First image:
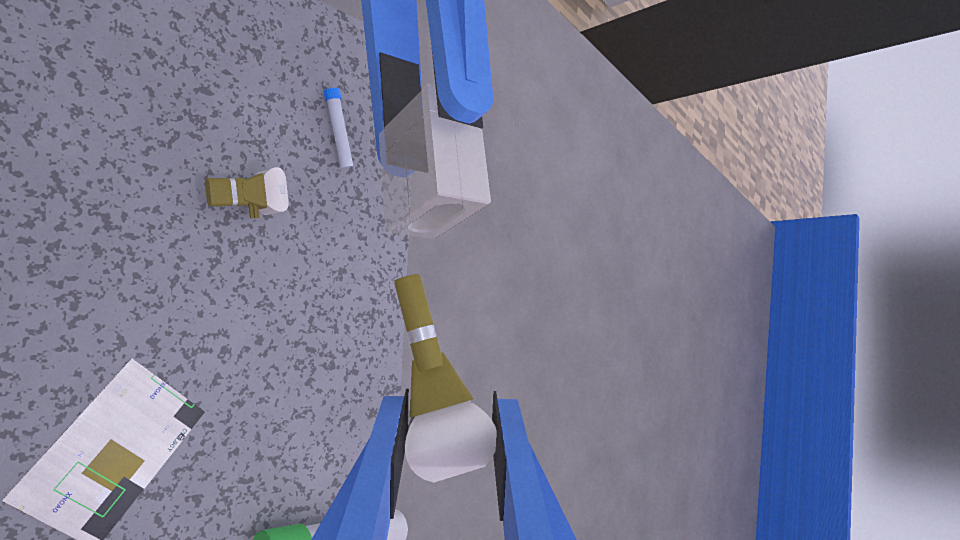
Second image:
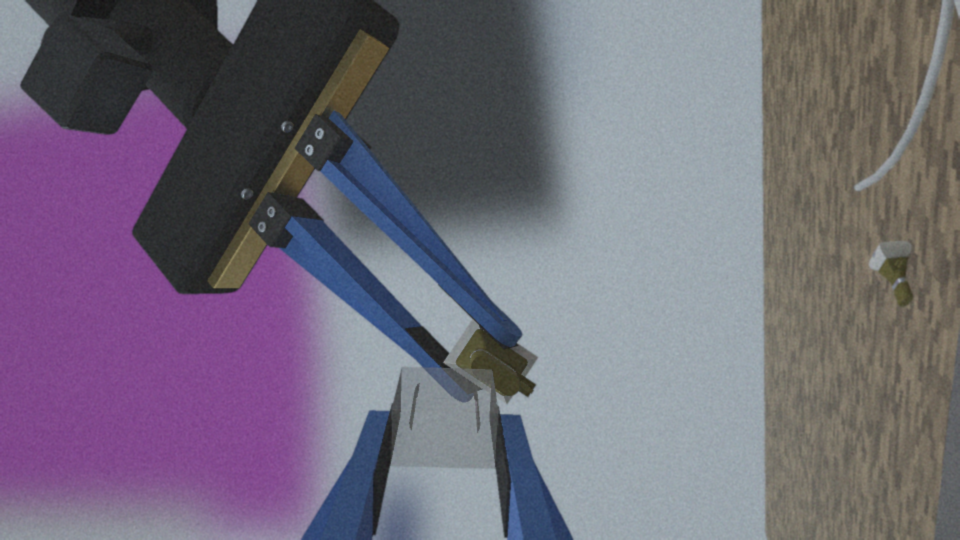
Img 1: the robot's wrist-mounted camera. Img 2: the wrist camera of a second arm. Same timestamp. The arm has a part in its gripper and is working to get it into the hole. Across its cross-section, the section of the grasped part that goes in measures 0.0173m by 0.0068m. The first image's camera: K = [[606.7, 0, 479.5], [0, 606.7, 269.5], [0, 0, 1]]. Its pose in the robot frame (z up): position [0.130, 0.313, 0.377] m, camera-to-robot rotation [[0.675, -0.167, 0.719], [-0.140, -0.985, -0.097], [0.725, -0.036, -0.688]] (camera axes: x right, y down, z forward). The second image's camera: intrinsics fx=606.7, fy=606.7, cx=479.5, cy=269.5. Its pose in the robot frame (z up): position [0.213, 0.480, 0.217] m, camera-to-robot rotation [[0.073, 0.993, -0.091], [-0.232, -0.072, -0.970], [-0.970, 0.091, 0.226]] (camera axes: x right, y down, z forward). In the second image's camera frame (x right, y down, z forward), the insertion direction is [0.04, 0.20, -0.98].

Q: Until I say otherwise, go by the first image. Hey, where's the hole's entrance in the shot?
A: (436, 218)
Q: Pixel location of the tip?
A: (407, 280)
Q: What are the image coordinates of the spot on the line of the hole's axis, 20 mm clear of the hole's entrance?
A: (443, 297)
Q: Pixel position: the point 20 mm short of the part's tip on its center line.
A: (427, 356)
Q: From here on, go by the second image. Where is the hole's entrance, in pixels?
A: (446, 392)
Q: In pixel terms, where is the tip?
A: (495, 375)
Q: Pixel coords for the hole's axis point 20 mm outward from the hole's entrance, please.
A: (447, 367)
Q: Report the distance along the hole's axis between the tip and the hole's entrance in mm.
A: 11.5 mm
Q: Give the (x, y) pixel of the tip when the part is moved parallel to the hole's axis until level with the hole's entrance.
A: (498, 390)
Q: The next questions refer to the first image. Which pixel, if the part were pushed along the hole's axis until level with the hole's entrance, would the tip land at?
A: (404, 238)
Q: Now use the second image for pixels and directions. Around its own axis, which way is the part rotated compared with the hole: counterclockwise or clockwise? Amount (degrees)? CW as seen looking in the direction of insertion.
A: 31.3° counterclockwise
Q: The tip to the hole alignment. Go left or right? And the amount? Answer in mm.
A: 14.8 mm left
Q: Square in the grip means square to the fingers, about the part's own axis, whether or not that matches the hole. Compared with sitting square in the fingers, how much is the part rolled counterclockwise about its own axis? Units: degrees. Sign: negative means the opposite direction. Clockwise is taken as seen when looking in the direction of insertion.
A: -3.4
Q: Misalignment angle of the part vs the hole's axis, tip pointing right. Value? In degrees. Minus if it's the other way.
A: -0.5
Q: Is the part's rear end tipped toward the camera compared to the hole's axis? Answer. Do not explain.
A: no
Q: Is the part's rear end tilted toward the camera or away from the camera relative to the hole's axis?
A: away
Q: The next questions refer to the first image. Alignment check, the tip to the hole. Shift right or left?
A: right
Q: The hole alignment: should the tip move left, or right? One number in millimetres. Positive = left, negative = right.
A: -8.6
